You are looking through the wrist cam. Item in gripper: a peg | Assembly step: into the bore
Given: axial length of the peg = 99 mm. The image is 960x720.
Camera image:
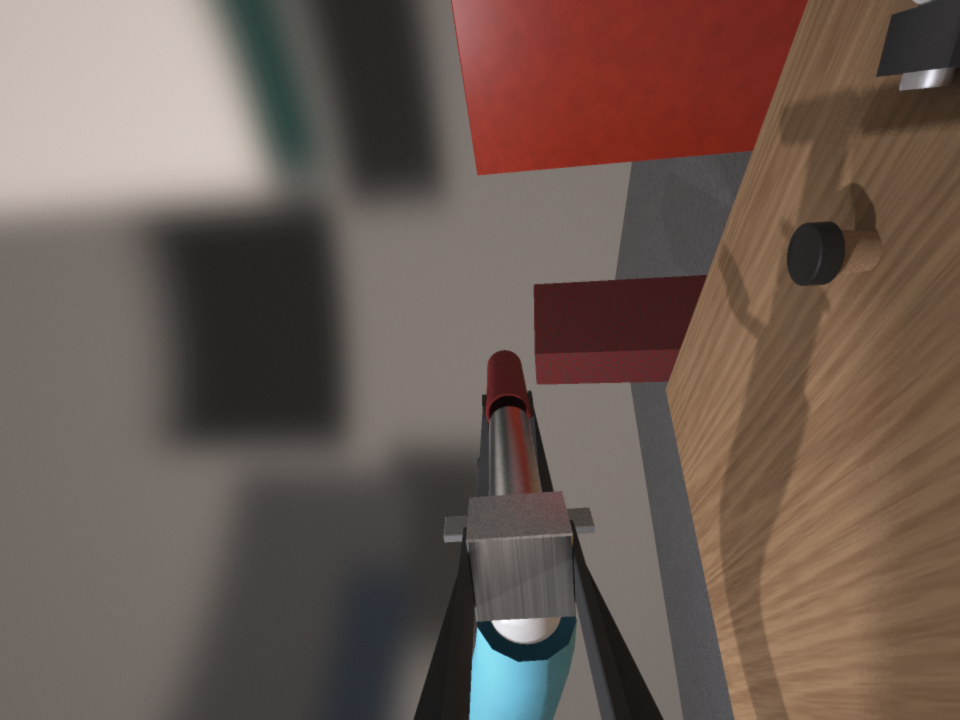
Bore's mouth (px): (508, 413)
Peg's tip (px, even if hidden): (509, 423)
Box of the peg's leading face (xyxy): [492, 407, 526, 438]
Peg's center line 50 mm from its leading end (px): (514, 481)
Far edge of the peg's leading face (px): (510, 438)
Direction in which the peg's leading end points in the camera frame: [0.02, -0.31, 0.95]
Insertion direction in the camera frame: [0.02, -0.31, 0.95]
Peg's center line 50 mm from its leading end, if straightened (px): (514, 481)
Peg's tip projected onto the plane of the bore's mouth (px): (508, 416)
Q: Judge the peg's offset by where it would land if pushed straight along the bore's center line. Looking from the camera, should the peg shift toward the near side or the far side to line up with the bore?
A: Near side
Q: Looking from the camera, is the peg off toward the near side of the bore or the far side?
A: Far side
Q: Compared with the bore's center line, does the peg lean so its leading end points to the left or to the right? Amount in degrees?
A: Left, 0.1°
